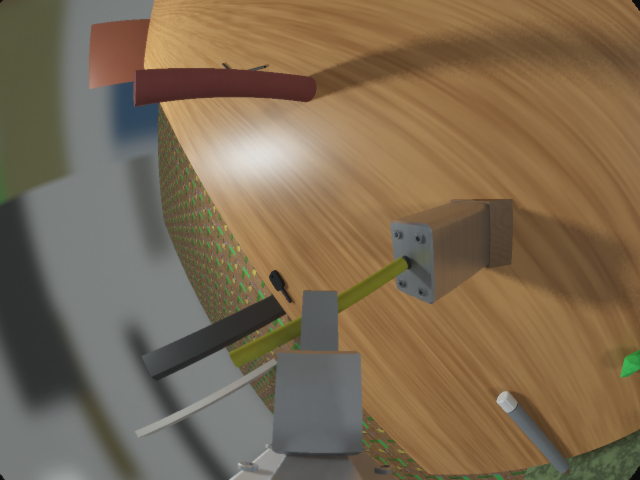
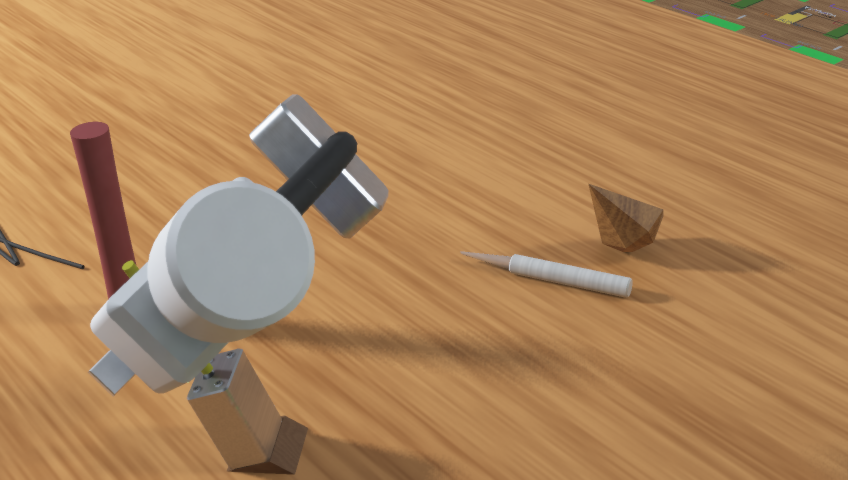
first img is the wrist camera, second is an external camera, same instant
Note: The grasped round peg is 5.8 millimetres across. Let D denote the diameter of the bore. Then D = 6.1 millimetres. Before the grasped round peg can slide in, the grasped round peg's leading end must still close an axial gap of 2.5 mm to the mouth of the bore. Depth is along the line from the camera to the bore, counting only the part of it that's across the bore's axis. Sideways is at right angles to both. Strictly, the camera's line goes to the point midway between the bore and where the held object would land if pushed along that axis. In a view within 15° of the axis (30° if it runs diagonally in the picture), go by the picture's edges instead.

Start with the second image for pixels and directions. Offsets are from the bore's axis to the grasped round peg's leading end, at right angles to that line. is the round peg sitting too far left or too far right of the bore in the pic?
too far right
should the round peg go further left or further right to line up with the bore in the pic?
further left
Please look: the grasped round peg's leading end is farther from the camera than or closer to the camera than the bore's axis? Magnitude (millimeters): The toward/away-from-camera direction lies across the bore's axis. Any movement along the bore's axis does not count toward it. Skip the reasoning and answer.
0 mm
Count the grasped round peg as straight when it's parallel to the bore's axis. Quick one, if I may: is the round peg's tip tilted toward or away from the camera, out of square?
Away
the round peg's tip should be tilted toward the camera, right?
yes
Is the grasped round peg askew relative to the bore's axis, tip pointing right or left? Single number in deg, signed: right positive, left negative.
5
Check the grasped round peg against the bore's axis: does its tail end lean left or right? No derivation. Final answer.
Left
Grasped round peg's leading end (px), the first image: (402, 263)
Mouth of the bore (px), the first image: (406, 262)
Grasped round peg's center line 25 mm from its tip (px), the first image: (353, 295)
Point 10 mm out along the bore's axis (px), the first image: (388, 271)
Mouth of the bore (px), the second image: (208, 375)
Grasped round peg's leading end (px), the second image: (207, 370)
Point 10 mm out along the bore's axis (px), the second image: (199, 359)
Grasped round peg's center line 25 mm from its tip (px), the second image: (181, 335)
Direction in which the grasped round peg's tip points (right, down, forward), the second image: [0.38, 0.71, 0.60]
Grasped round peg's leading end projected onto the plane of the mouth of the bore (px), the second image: (209, 373)
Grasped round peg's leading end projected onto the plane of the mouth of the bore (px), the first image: (407, 261)
